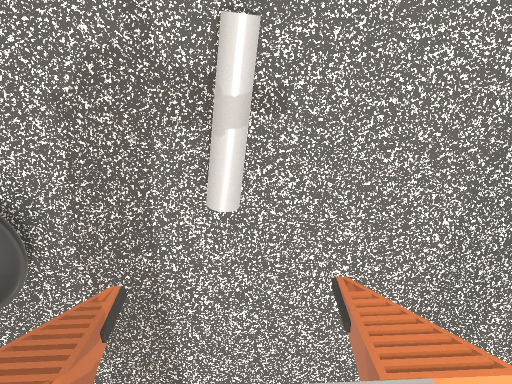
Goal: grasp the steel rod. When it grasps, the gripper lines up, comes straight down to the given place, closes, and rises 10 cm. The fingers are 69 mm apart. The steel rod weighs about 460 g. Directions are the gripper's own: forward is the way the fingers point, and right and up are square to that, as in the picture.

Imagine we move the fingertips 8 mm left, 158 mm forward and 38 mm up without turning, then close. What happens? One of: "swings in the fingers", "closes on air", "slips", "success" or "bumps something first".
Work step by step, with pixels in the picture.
Open fingertips: (170, 93) and (276, 89)
Their height above the table: 11 mm
Way in: clear.
The fingers overlap it by 13 mm from their tips.
Width at the pads: 24 mm
Once gripped, the pads press on it about 5° from head-on.
Weight: about 460 g
Center of mass: (231, 117), 17 mm horizontally from the middle of where it's gripped
The pads can hold that.
Answer: success

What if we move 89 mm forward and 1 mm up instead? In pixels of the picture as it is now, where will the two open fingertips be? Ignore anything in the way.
(171, 187) and (300, 181)

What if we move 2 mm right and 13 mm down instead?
(137, 320) and (334, 312)
